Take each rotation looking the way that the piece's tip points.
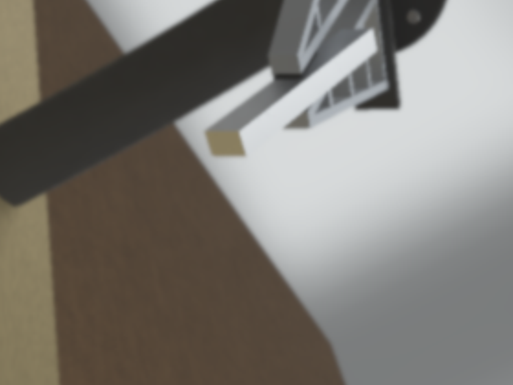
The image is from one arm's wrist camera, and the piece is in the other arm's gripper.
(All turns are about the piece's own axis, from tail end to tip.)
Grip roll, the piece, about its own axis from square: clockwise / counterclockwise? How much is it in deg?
clockwise, 4.7°
